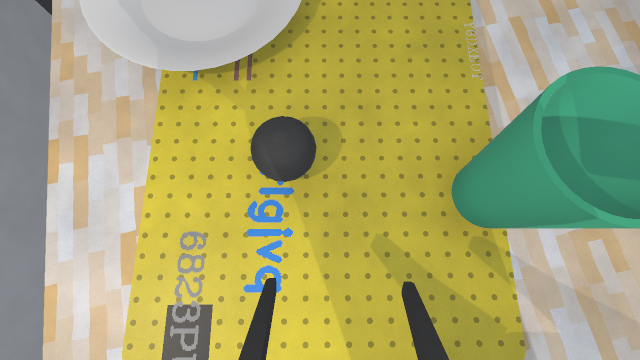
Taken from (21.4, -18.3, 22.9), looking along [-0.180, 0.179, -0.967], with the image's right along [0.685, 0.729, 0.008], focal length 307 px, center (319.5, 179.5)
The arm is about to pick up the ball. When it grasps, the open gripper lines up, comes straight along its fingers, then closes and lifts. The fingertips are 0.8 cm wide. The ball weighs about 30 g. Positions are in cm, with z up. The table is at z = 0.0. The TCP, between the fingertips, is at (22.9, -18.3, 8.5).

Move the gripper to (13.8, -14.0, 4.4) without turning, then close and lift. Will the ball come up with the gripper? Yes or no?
No

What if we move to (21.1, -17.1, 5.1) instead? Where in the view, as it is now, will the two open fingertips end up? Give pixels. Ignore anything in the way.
(279, 241) and (377, 244)

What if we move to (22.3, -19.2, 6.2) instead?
(260, 284) and (369, 287)

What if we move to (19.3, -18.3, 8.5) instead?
(225, 224) and (345, 227)

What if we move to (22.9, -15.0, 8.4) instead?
(330, 231) and (450, 235)
